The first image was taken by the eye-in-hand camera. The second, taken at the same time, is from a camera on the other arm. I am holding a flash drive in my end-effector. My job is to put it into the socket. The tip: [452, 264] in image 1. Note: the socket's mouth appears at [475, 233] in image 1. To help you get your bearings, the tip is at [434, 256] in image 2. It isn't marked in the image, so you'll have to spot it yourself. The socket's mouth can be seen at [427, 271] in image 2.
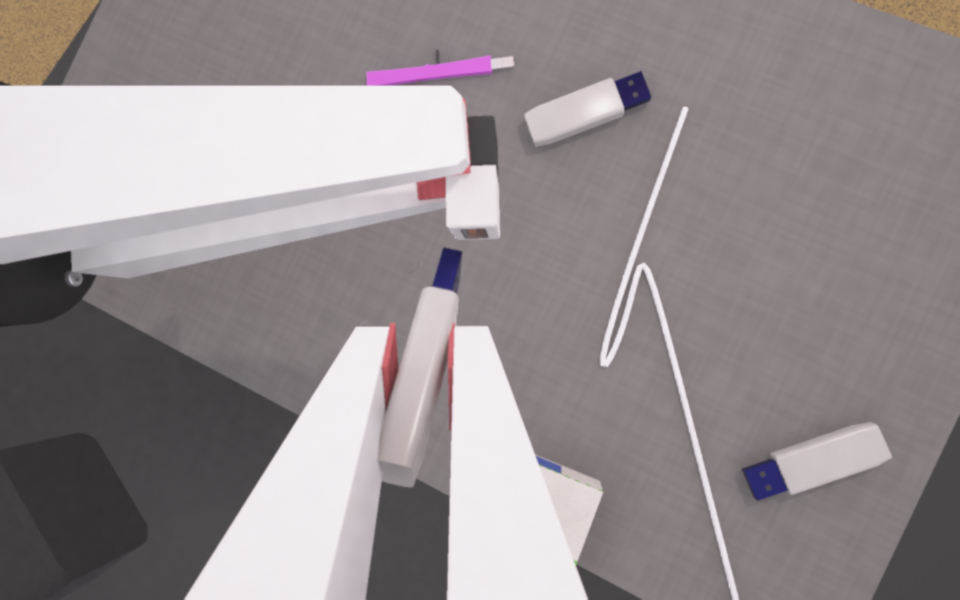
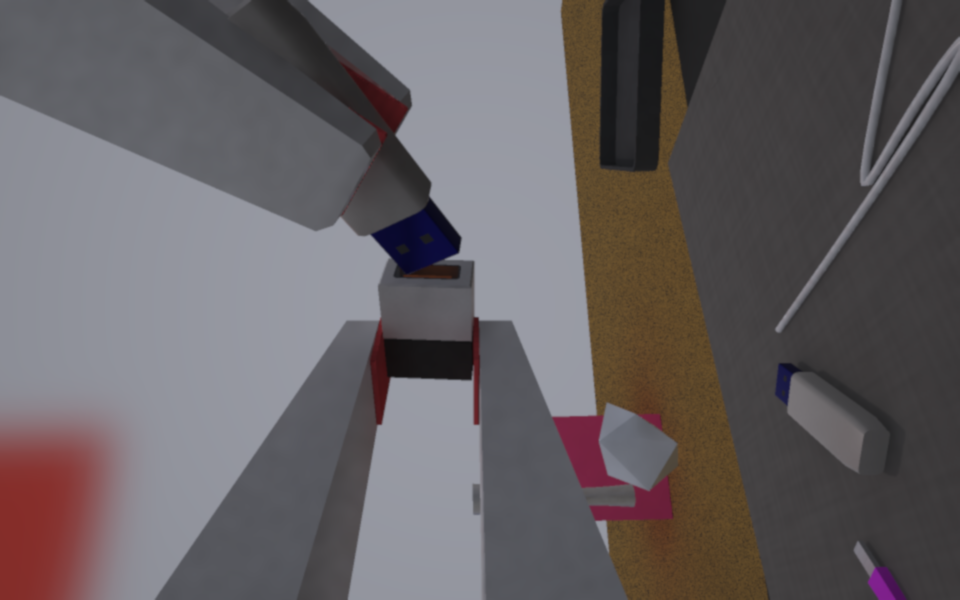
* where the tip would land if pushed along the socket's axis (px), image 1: [451, 236]
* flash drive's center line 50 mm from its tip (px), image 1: [395, 474]
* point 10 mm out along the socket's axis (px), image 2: [425, 226]
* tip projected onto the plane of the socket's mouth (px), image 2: [435, 286]
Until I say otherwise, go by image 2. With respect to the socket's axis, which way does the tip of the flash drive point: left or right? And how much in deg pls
right, 32.2 degrees
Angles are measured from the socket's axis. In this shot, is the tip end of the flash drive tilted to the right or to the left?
It's tilted to the right.
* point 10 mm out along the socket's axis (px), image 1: [475, 277]
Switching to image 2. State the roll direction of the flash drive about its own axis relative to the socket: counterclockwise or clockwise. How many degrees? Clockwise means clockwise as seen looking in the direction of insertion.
clockwise, 5.5 degrees
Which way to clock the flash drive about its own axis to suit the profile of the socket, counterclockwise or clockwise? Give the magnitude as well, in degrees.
counterclockwise, 5.5 degrees
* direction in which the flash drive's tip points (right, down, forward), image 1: [0.20, -0.82, 0.53]
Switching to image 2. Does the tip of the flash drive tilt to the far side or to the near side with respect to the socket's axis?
far side
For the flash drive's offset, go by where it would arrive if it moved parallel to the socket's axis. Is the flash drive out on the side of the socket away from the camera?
No
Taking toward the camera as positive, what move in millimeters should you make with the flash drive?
-5.9 mm
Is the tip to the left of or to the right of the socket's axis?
right
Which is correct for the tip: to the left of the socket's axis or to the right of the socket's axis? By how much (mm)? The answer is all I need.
right, 1.4 mm
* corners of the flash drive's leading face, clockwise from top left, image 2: [410, 259], [462, 237], [460, 253], [406, 275]
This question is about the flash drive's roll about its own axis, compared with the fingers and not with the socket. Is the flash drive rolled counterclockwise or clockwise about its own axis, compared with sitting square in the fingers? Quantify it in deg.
clockwise, 3.1 degrees
